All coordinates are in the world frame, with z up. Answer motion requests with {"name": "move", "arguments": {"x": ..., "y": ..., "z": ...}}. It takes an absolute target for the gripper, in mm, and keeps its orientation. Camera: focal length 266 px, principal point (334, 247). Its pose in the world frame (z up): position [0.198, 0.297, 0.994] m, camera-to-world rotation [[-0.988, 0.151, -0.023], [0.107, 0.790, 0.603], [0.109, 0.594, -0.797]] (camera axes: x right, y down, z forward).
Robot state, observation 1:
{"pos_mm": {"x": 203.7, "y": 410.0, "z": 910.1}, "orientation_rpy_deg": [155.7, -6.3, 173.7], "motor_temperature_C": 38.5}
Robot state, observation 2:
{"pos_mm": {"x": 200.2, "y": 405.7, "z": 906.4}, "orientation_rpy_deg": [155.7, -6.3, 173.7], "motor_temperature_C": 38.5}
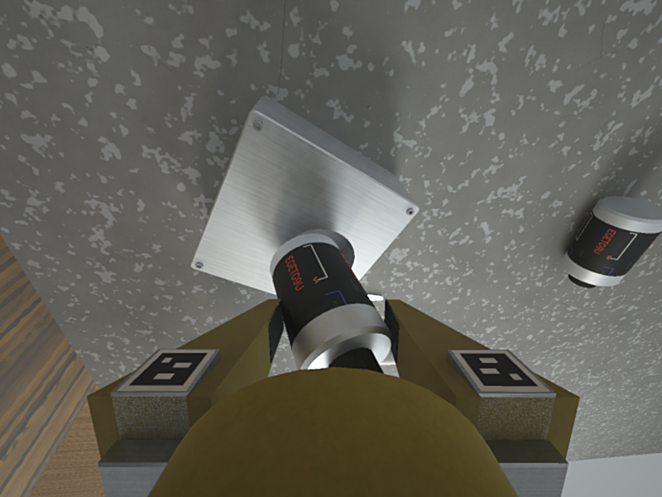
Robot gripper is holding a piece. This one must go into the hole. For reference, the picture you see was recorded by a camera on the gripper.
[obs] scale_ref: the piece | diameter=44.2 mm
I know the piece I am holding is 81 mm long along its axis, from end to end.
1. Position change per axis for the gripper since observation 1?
{"x": -3.5, "y": -4.3, "z": -3.7}
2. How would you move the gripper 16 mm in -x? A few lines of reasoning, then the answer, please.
Now at {"x": 200.2, "y": 405.7, "z": 906.4}
Move by {"x": -16.0, "y": 0.0, "z": 0.0}
x: 200.2 - 16.0 = 184.2
y: 405.7 + 0.0 = 405.7
z: 906.4 + 0.0 = 906.4
Answer: {"name": "move", "arguments": {"x": 184.2, "y": 405.7, "z": 906.4}}
